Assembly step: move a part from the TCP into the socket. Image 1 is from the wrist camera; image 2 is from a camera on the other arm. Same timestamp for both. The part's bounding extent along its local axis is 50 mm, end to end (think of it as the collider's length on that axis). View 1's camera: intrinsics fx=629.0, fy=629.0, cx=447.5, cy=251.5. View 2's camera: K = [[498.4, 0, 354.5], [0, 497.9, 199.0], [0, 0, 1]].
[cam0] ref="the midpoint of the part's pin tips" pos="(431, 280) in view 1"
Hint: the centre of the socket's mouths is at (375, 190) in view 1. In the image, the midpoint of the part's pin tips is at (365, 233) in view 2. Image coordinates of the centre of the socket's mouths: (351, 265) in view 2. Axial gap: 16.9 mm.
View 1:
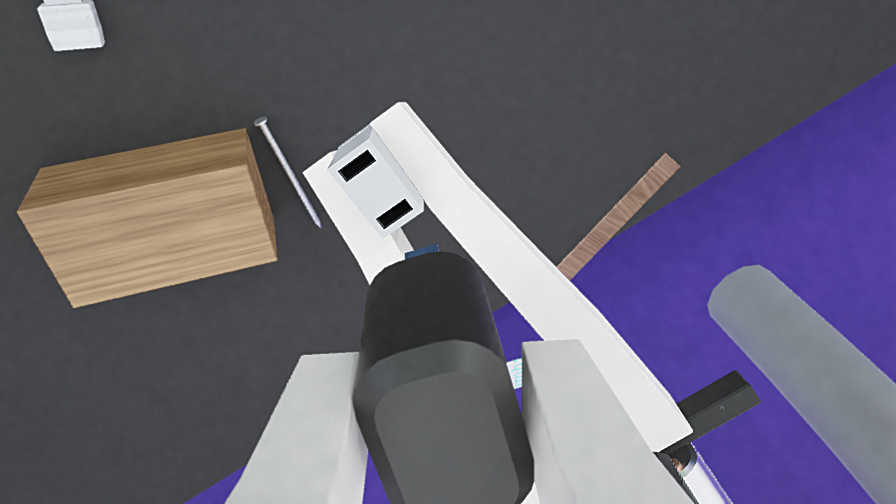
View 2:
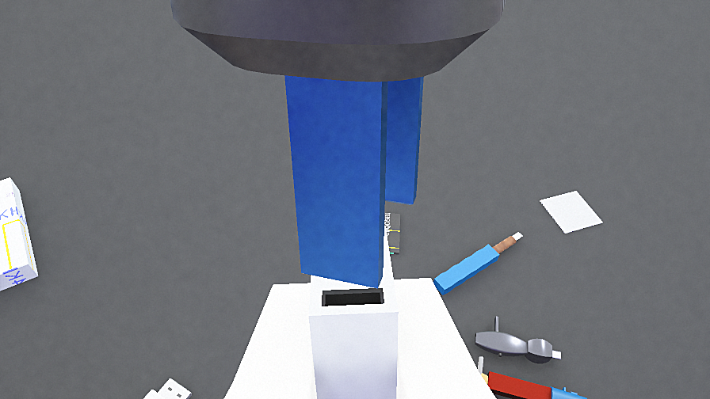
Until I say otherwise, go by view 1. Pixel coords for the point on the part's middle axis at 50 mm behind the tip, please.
(449, 454)
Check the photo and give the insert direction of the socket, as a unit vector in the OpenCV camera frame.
[-0.05, -0.37, 0.93]
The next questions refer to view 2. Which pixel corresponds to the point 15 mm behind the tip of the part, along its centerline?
(365, 67)
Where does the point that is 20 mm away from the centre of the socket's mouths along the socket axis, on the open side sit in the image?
(345, 128)
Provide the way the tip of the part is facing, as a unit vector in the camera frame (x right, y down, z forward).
[0.01, 0.86, 0.52]
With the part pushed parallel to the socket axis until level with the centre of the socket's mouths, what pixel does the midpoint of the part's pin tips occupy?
(368, 364)
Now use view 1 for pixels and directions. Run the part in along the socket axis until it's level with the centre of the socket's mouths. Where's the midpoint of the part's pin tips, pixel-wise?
(429, 248)
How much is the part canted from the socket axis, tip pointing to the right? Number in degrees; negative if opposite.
-1
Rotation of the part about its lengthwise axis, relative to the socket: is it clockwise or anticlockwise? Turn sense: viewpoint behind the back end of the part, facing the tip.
Clockwise
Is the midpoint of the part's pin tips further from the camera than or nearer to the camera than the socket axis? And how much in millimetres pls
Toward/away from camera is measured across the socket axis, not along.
Further, 12.3 mm
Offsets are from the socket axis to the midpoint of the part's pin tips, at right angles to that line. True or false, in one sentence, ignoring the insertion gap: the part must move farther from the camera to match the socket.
False, it must not move farther from the camera.
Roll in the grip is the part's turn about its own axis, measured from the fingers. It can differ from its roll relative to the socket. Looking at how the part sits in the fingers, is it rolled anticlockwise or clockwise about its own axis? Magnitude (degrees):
Anticlockwise, 13 deg
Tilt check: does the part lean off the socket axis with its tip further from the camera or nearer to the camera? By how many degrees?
0 deg
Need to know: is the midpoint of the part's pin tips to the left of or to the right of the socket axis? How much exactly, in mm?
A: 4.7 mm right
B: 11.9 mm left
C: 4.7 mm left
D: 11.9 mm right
D
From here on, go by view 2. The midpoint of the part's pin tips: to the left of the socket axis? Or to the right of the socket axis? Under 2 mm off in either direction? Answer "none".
none
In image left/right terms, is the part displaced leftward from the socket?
No
